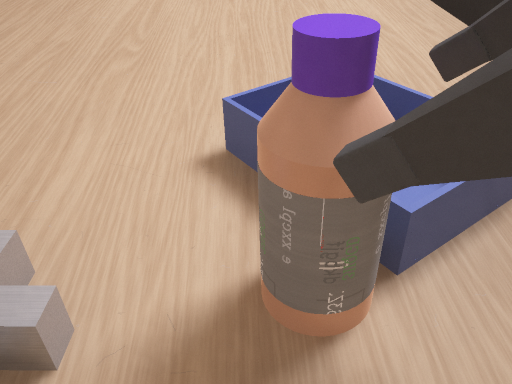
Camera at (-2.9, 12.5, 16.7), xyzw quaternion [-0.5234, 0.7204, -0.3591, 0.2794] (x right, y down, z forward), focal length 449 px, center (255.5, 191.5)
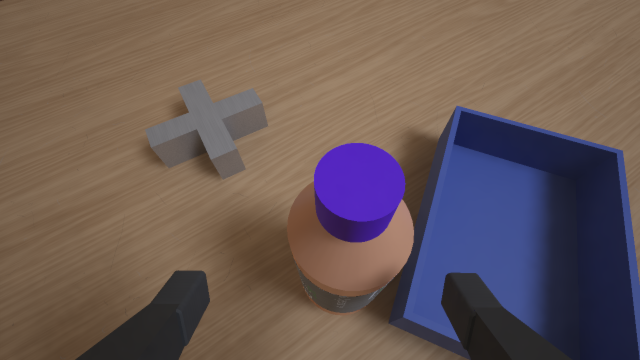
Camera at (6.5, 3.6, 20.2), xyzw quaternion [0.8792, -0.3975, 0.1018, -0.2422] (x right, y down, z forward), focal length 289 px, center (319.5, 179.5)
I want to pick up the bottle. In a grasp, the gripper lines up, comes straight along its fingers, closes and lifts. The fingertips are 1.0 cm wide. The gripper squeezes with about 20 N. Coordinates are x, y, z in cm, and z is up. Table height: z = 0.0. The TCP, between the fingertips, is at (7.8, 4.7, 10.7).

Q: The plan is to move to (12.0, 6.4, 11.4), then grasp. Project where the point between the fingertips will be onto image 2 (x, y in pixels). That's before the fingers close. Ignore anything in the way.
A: (364, 160)

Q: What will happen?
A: It's held firmly, and lifts cleanly.

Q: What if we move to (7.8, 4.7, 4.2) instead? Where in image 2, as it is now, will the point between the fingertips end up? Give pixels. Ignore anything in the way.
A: (324, 311)
